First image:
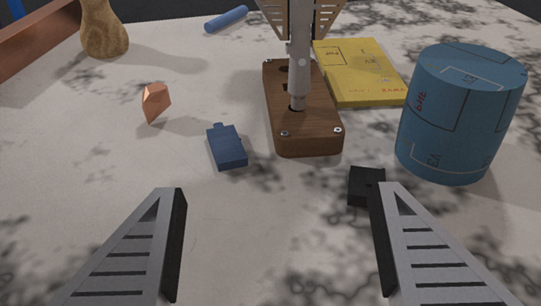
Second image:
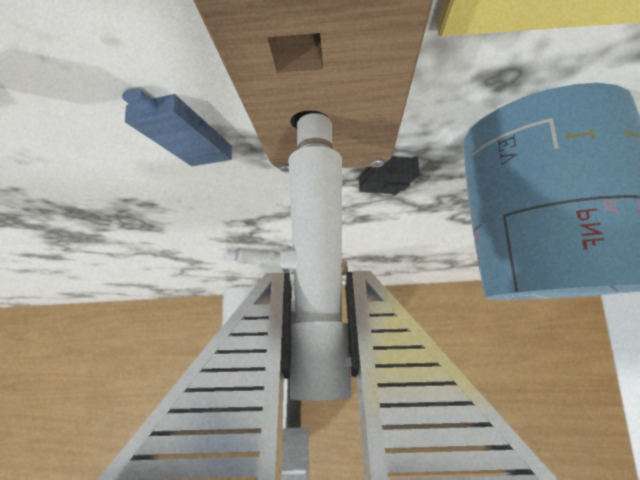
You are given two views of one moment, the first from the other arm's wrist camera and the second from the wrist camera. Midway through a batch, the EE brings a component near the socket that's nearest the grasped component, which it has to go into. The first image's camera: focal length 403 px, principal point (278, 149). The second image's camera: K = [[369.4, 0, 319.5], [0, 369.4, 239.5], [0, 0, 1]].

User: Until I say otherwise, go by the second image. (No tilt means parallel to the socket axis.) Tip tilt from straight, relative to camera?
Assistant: 5° away from the camera.
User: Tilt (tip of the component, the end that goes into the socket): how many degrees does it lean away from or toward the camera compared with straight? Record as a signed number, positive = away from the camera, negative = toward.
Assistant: 5°
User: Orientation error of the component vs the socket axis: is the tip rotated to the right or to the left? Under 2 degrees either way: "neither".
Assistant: neither
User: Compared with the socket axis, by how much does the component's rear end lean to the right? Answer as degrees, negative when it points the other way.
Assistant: 0
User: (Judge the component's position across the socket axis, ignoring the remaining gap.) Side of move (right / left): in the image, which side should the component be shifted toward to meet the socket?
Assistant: Left
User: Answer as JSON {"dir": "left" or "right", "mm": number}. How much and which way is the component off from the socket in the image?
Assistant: {"dir": "right", "mm": 1.4}
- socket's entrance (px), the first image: (296, 107)
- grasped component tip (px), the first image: (298, 107)
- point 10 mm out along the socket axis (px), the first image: (296, 94)
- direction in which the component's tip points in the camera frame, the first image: [0.00, 0.83, 0.56]
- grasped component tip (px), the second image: (314, 123)
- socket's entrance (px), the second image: (309, 121)
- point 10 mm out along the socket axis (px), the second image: (310, 153)
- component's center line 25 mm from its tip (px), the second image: (316, 203)
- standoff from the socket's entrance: 0.6 mm
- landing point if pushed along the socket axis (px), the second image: (314, 122)
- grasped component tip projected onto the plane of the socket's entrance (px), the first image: (298, 107)
